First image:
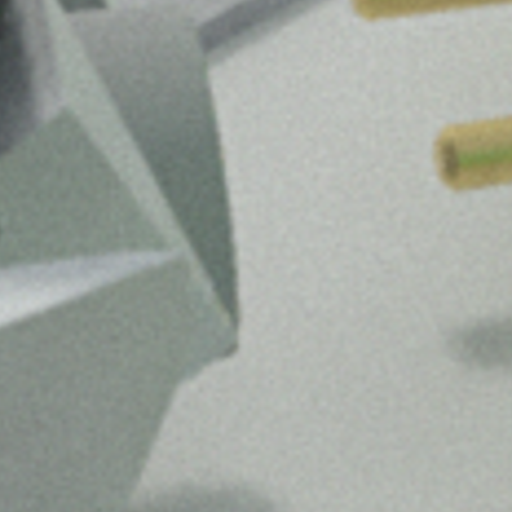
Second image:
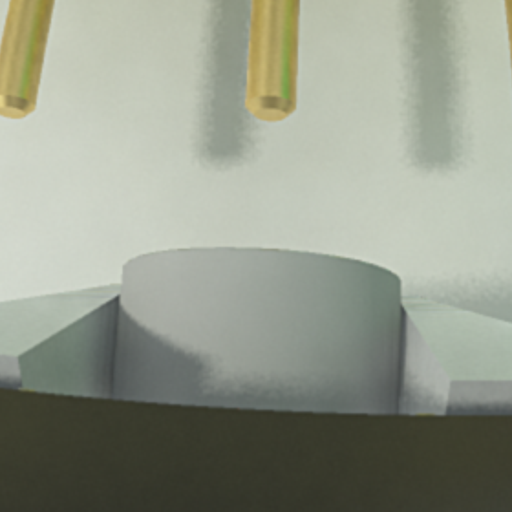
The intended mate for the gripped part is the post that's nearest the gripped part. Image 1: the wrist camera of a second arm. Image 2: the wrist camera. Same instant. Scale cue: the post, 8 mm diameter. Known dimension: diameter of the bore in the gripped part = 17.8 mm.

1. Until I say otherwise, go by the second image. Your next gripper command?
It's lined up and straight, so push it straight on.
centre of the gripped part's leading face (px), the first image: (206, 178)
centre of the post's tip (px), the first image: (438, 161)
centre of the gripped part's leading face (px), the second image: (261, 278)
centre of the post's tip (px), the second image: (270, 115)
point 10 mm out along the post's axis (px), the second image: (267, 175)
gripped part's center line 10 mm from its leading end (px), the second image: (258, 348)
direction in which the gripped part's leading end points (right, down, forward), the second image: [0.06, -0.96, 0.27]
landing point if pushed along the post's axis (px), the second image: (270, 108)
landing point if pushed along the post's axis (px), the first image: (438, 142)
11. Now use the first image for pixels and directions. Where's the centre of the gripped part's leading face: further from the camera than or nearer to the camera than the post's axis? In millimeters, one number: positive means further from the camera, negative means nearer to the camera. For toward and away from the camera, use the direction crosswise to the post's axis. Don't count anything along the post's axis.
-1.6
